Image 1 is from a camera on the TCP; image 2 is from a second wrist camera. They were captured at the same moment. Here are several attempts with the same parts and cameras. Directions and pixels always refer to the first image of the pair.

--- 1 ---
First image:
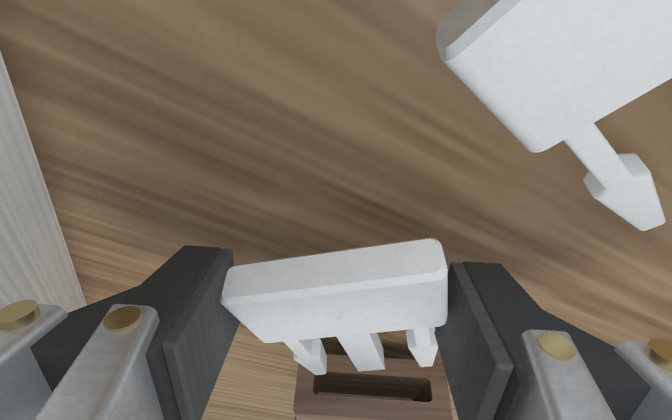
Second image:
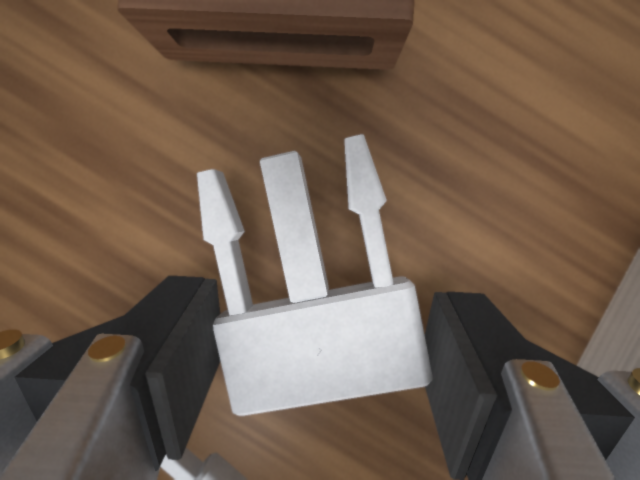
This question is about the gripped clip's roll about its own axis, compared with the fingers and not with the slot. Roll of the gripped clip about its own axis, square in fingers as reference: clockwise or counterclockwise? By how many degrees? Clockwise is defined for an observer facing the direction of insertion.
Counterclockwise, 3.3 degrees

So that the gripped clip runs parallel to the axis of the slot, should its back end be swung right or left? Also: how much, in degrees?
Right, 15.0 degrees

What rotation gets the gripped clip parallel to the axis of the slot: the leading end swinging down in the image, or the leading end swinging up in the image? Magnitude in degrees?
Up, 1.0 degrees

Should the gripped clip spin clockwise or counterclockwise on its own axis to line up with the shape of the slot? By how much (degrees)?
Clockwise, 3.3 degrees
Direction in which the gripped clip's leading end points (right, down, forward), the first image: [0.24, 0.65, 0.72]
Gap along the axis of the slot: 21.5 mm

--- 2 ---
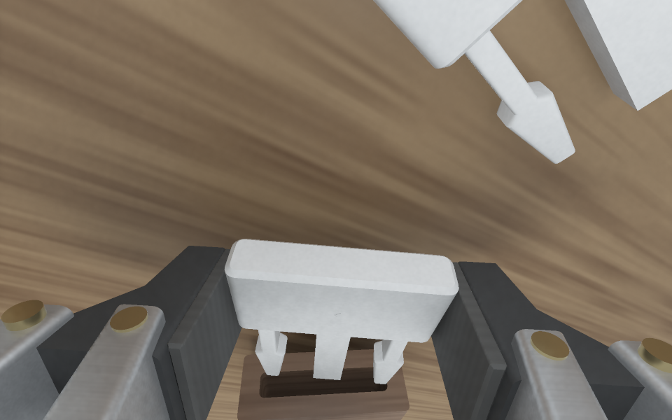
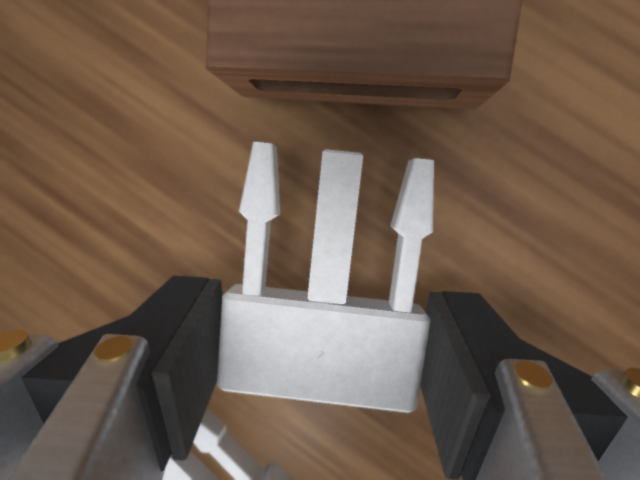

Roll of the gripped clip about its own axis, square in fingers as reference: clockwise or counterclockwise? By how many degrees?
Counterclockwise, 0.4 degrees

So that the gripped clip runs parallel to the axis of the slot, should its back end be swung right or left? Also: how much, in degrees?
Left, 0.9 degrees

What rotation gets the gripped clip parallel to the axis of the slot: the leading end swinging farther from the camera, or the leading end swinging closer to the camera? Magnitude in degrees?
Farther, 0.1 degrees

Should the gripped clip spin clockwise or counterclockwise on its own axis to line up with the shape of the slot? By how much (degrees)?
Counterclockwise, 6.7 degrees
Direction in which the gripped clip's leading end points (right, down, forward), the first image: [-0.08, 0.71, 0.70]
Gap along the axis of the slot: 11.8 mm

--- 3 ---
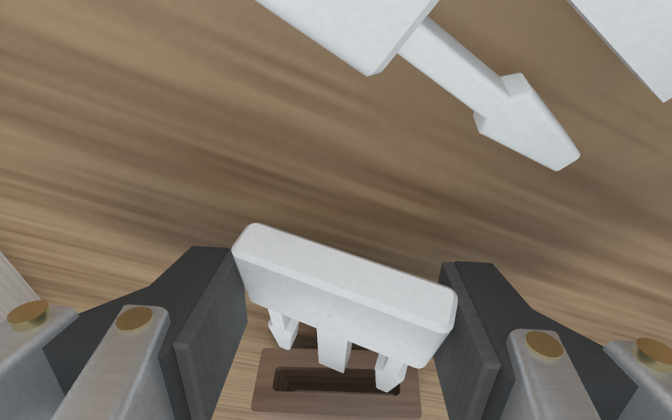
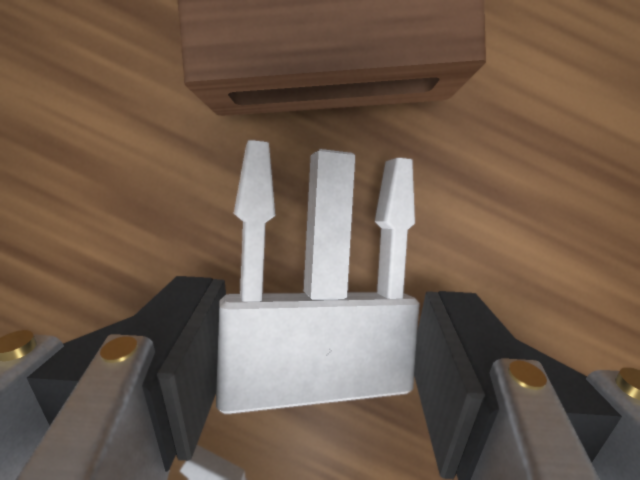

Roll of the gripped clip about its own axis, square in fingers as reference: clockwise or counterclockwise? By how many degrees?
Clockwise, 18.4 degrees

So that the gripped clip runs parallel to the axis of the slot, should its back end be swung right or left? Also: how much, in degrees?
Left, 6.0 degrees

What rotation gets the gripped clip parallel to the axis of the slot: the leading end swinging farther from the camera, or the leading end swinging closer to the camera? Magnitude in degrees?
Closer, 2.7 degrees

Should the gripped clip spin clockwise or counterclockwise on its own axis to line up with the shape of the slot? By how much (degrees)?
Counterclockwise, 18.4 degrees
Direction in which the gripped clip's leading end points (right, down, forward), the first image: [-0.02, 0.65, 0.76]
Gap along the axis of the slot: 10.9 mm

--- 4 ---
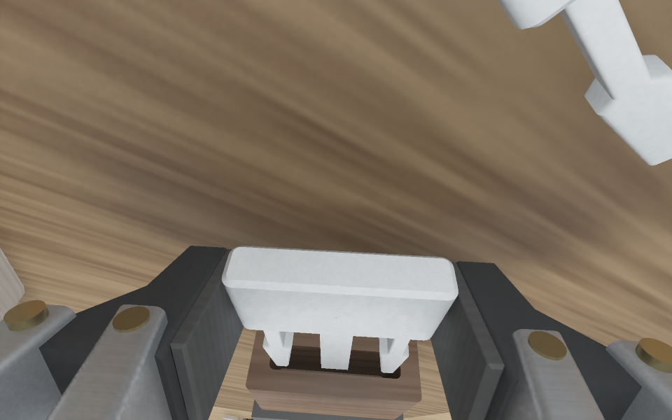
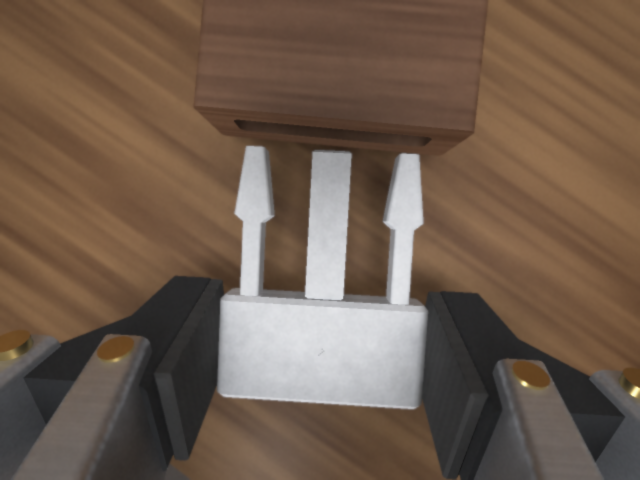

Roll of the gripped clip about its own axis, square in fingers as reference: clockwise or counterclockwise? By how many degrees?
0.0 degrees

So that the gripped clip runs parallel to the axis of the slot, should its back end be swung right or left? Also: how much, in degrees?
Right, 2.4 degrees

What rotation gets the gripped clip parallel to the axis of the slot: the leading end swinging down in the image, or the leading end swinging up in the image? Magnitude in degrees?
Up, 2.3 degrees

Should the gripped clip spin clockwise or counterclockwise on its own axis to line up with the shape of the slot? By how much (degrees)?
0.0 degrees
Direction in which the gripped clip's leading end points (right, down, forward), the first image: [-0.02, 0.65, 0.76]
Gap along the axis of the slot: 4.0 mm

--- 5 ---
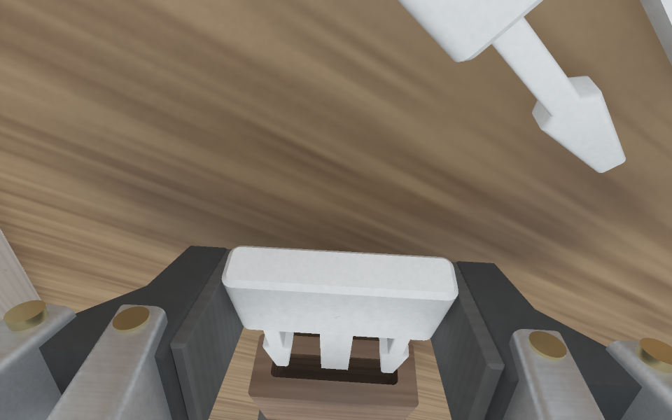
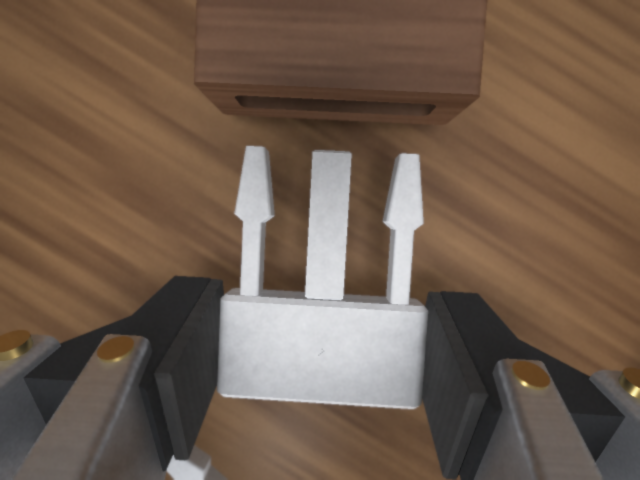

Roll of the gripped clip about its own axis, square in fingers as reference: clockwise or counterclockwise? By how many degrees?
0.0 degrees

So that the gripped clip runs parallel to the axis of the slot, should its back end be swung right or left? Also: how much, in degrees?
0.0 degrees

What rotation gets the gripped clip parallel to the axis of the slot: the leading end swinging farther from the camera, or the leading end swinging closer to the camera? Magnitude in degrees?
0.0 degrees

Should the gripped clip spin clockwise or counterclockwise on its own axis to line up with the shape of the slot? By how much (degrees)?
0.0 degrees
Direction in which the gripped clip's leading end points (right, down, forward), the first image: [-0.02, 0.65, 0.76]
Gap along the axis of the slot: 9.3 mm

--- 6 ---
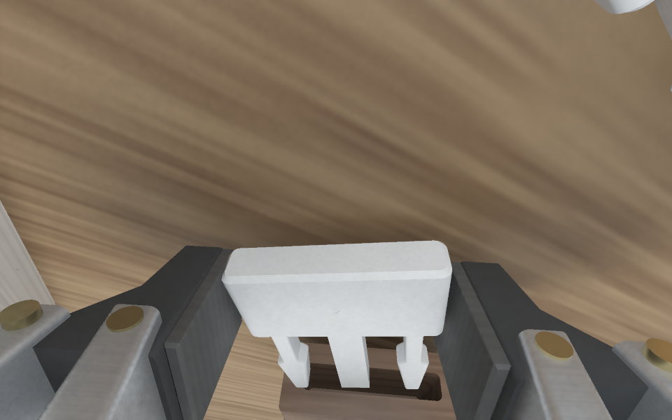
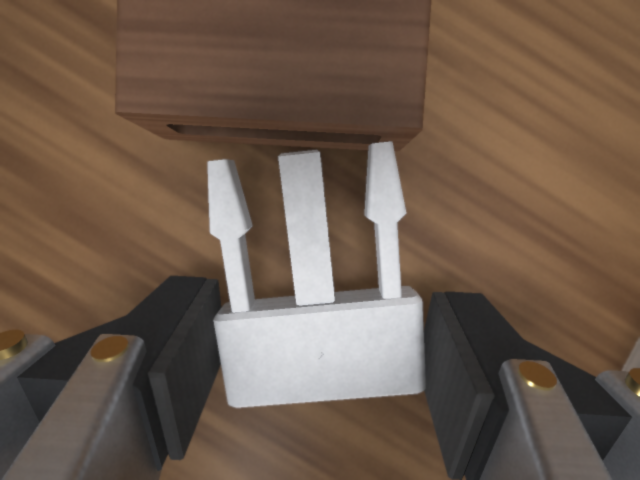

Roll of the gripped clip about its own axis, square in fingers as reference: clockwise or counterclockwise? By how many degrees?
Clockwise, 0.6 degrees

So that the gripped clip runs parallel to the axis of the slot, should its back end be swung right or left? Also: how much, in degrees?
Right, 8.3 degrees

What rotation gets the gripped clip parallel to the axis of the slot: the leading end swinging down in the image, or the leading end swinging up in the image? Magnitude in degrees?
Up, 8.6 degrees

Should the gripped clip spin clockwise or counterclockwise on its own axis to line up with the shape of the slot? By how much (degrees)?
Clockwise, 0.9 degrees
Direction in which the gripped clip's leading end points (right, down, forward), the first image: [0.13, 0.75, 0.65]
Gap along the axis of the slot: 3.1 mm
